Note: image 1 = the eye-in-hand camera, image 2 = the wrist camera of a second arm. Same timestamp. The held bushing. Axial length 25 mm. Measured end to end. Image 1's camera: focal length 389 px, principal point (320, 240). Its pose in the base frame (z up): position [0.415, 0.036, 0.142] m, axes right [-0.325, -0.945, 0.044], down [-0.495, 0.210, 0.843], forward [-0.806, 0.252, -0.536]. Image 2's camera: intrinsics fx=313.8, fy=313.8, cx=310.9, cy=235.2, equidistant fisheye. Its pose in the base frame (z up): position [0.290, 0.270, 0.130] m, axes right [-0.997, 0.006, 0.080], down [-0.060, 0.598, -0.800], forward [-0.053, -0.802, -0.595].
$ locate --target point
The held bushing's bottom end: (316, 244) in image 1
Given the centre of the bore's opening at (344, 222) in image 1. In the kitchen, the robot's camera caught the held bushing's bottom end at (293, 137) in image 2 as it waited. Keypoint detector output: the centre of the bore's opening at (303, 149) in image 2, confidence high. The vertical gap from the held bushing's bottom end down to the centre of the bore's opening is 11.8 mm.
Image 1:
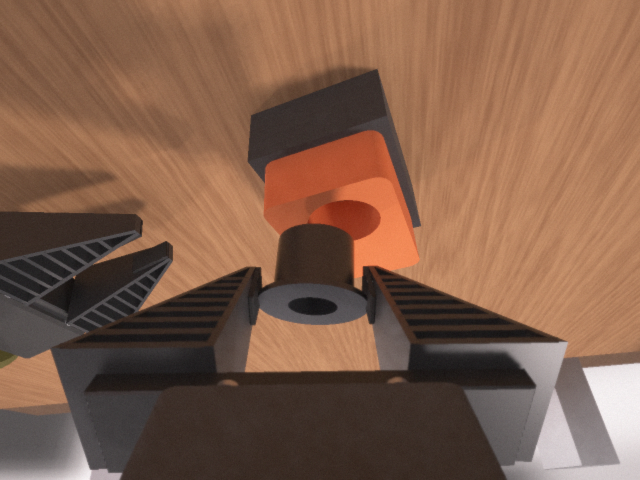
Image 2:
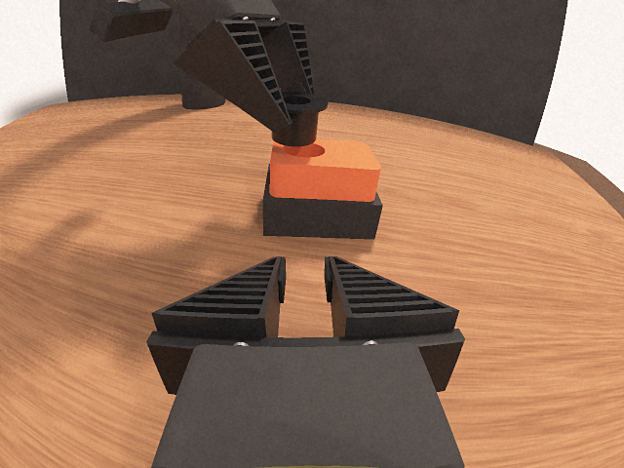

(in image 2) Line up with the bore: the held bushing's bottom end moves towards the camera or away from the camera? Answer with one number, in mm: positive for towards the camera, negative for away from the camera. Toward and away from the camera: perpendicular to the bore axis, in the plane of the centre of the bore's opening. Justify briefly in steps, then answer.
Image 2: leading end at (293, 137), bore at (303, 149)
Image 1: leading end at (316, 244), bore at (344, 222)
Let g be the gap along the axis, d the offset away from image 2's camera, and s the offset to the right in image 2
s ≈ -7.1 mm
In image 2 it looks 7.4 mm out along the axis: 0.93 g + 0.36 d + 0.01 s = 7.4
In image 1 it looks -11.2 mm across the axis (right is positive): 0.97 d + 0.23 s = -11.2
Solving: g = 11.9 mm, d = -9.9 mm
=> -9.9
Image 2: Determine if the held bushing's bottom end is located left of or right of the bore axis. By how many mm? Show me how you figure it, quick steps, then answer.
Leading end at (293, 137), bore at (303, 149)
Gap along the axis ≈ 11.8 mm
Pushed straight in, it lands at (292, 153)
Its miss has a component of 10.6 px left
Scale that way ≈ 1.48 px/mm
Offset = 10.6 / 1.48 = 7.2 mm
=> left, 7.2 mm
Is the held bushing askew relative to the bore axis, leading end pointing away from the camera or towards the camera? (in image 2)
away
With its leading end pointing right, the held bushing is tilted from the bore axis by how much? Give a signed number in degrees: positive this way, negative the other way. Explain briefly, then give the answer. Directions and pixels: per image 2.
Leading end at (293, 137)
20 mm back along its center line: (295, 108)
If it were straight, that would be at (295, 107)
The difference has a component of 0.0 px left
At about 1.62 px/mm, that's 0.0 / 1.62 = 0.0 mm
Its back end leans asin(0.0 / 20) = 0° that way
=> 0
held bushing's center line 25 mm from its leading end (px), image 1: (312, 306)
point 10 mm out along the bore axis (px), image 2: (304, 135)
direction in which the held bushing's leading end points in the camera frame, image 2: [-0.08, 0.74, 0.67]
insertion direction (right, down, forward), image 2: [-0.08, 0.80, 0.60]
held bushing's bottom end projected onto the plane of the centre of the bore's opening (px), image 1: (315, 218)
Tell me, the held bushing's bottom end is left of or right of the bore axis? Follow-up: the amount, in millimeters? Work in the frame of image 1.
left, 11.4 mm
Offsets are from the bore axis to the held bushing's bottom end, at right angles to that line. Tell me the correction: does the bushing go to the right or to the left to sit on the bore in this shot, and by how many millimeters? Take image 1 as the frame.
To the right, 11.4 millimeters
